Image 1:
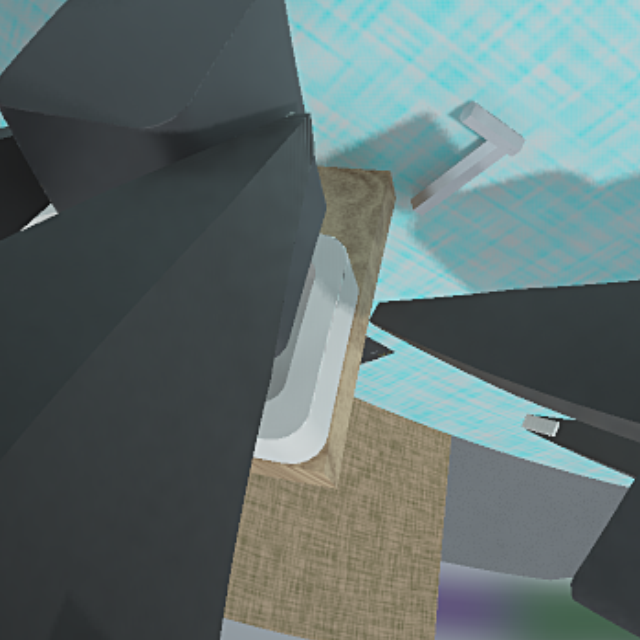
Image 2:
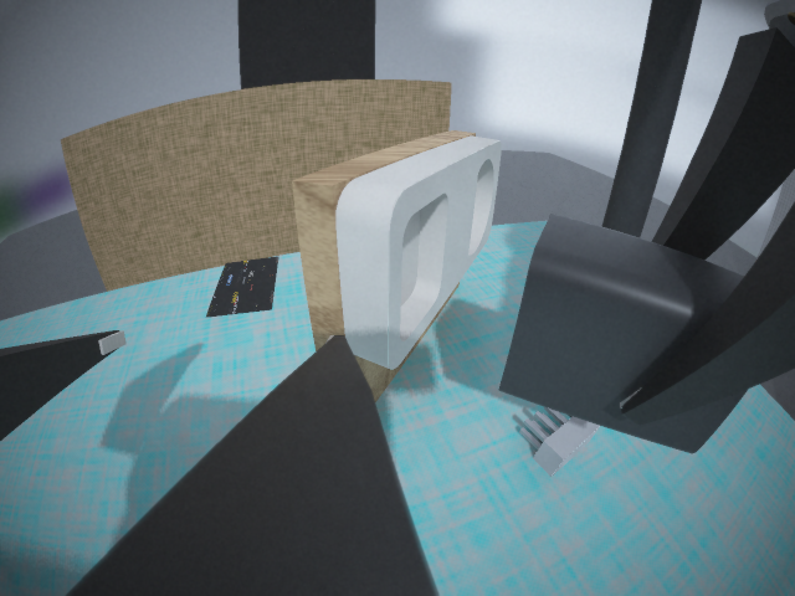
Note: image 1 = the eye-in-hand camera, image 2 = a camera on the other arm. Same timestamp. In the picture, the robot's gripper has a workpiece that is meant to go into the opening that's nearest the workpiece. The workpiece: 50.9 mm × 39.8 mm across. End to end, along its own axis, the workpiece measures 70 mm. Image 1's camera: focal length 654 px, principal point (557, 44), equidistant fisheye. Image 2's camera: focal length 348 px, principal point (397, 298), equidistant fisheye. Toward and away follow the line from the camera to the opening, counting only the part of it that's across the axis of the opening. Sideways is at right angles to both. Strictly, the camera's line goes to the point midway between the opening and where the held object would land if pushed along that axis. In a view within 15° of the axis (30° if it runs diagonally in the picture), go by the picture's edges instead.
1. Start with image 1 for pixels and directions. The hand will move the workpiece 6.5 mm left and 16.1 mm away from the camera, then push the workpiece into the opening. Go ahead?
No. Swing the workpiece's back end 3 degrees away from the camera, pivoting on its leading end. Then make that move, and guide it straight in.
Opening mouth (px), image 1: (237, 317)
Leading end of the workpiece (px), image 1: (231, 260)
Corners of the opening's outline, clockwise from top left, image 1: (206, 242), (320, 257), (279, 406), (151, 379)
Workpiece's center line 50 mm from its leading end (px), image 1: (168, 106)
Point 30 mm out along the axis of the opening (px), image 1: (203, 258)
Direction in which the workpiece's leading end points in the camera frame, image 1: [-0.09, 0.80, 0.59]
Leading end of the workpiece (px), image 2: (528, 302)
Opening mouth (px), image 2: (425, 267)
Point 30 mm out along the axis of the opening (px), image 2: (499, 287)
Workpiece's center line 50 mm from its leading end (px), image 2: (672, 348)
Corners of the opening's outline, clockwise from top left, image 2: (403, 221), (449, 189), (439, 296), (399, 349)
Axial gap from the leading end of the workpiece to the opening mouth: 42.0 mm
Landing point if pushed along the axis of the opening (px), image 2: (408, 267)
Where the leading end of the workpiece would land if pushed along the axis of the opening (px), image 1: (278, 346)
